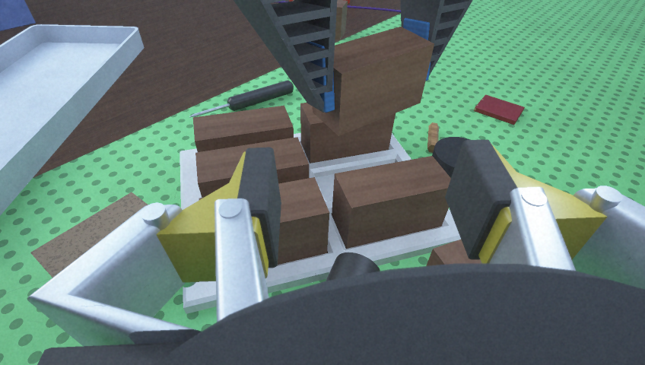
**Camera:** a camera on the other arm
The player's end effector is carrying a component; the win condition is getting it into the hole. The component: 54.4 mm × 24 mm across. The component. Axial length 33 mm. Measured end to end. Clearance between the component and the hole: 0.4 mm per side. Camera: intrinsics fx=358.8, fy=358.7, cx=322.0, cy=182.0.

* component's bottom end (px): (367,107)
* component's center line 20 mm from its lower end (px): (371,73)
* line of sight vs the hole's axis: 49°
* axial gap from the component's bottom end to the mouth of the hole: 0.0435 m
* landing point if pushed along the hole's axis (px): (359,168)
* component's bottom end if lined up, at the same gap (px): (372,114)
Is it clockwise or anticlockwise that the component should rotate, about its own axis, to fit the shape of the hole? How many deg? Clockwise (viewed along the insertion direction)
16° clockwise
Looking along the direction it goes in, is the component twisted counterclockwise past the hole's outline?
Yes.
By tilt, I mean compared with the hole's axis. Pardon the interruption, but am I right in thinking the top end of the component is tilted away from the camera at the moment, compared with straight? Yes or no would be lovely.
No
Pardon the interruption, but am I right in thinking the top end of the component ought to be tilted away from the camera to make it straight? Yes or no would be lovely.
Yes
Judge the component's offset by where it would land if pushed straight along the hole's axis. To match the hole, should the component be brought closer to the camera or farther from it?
Closer
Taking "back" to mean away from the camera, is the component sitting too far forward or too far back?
too far back
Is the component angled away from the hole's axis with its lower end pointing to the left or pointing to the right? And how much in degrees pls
1° right
